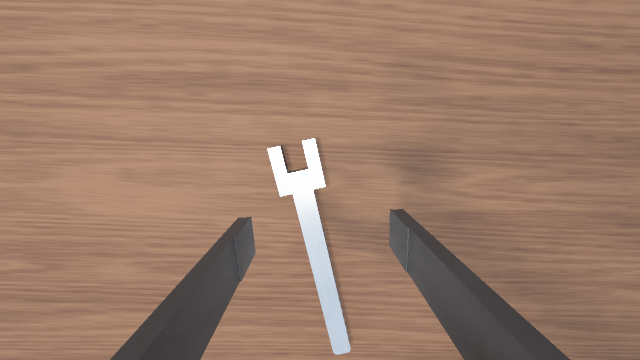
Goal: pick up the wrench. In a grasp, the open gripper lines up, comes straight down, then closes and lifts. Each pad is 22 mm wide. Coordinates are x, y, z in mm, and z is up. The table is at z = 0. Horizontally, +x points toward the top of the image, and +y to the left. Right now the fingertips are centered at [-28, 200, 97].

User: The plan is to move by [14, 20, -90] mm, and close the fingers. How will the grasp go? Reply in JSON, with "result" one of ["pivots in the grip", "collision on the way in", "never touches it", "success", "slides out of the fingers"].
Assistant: {"result": "pivots in the grip"}
